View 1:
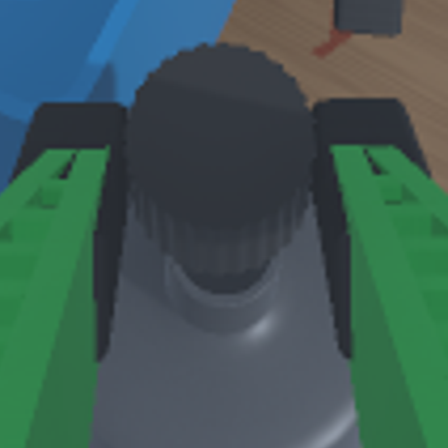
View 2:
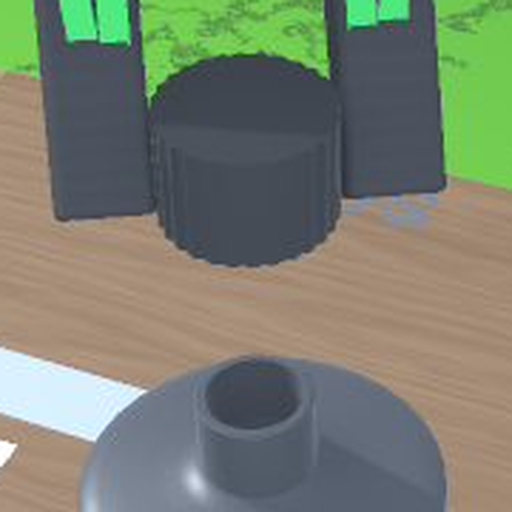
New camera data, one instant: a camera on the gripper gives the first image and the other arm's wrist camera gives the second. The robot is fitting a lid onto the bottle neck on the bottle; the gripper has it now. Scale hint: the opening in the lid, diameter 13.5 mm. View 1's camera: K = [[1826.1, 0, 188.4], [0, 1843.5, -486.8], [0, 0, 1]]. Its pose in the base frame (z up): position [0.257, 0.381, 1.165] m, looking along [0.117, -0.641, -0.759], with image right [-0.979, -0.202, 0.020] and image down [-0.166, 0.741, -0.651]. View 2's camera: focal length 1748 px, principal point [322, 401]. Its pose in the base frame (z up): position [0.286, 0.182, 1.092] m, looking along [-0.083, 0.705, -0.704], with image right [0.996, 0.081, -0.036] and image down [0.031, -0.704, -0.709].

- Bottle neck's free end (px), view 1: [224, 245]
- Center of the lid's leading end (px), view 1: [220, 181]
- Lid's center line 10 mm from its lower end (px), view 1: [219, 141]
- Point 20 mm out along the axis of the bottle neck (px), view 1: [231, 174]
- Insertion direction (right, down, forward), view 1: [-0.02, 0.65, 0.76]
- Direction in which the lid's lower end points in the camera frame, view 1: [0.02, 0.65, 0.76]
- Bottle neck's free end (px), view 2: [253, 394]
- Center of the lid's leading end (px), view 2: [248, 208]
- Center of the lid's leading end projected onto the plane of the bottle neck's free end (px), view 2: [263, 380]
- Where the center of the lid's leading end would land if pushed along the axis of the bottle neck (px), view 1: [213, 263]

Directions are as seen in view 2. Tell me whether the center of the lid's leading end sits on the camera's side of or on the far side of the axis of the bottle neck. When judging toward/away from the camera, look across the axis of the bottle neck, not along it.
Far side

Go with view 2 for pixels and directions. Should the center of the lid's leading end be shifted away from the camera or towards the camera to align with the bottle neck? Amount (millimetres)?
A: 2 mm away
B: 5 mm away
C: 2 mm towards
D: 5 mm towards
C

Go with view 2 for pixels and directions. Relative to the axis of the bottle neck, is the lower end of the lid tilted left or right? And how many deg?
Left, 2 degrees

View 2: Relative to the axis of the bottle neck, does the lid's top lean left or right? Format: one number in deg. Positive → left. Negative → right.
-2

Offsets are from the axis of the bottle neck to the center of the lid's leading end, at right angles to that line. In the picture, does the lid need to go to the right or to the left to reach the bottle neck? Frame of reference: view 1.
It needs to go to the right.
